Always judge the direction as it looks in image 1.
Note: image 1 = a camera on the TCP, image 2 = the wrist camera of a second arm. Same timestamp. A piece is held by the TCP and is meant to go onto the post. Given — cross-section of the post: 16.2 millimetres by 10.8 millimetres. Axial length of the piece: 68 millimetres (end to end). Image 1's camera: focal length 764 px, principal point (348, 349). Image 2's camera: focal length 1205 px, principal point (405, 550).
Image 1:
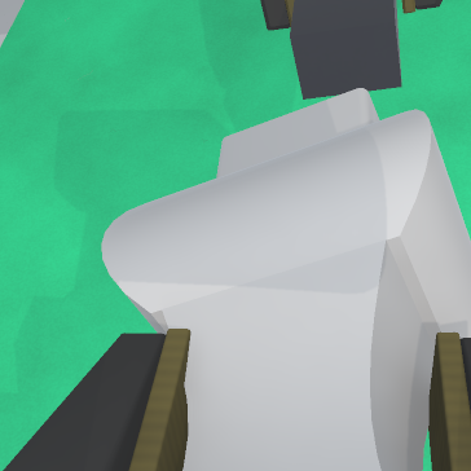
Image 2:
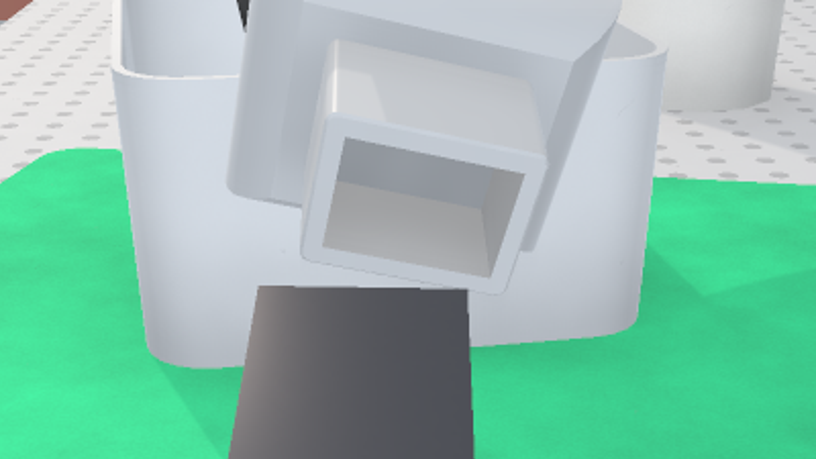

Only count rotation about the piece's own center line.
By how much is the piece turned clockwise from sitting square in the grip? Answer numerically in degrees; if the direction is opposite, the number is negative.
-21
